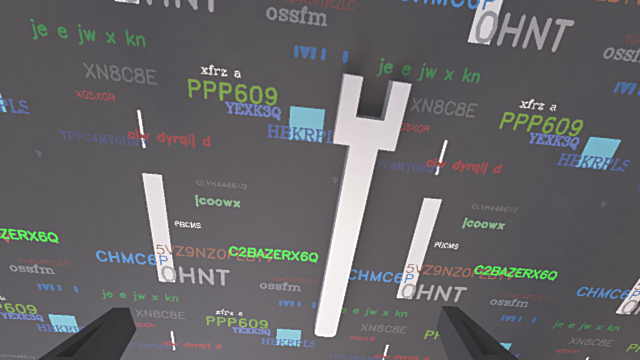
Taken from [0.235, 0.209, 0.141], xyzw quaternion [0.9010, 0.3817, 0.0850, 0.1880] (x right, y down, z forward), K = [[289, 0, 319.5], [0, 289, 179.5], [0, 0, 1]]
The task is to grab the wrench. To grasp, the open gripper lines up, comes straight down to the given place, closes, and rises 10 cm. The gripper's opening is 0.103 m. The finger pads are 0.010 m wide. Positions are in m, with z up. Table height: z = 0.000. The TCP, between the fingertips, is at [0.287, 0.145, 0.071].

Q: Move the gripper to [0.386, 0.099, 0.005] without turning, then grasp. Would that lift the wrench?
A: No

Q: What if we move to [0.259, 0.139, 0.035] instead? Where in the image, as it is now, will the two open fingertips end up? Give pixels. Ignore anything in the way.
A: [115, 220] and [357, 220]

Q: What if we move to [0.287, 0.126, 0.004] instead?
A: [183, 236] and [366, 236]
